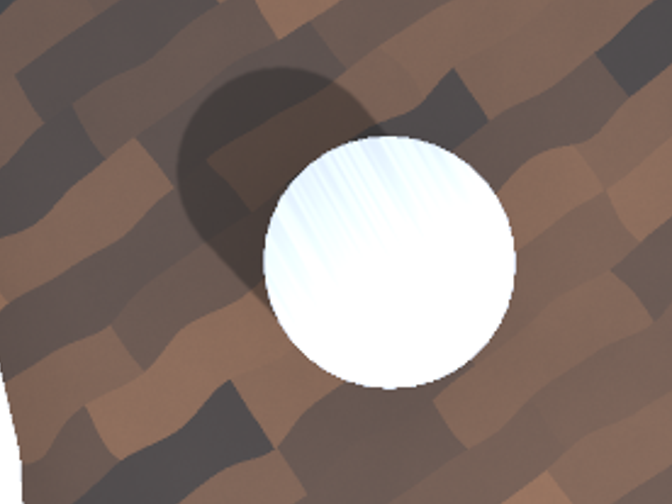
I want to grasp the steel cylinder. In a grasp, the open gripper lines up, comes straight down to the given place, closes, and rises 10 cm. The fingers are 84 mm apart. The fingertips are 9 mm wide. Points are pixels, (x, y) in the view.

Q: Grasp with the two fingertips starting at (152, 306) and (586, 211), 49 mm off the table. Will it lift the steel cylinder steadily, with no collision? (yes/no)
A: yes
